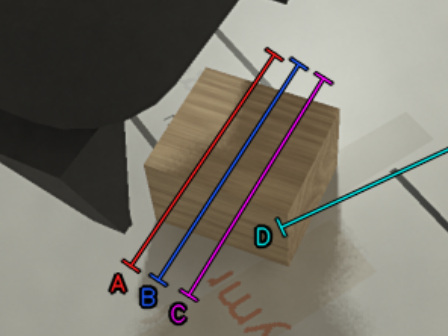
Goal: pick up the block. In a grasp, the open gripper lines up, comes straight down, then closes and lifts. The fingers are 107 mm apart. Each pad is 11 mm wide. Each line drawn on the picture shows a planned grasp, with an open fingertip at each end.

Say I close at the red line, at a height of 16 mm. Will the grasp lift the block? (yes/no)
yes
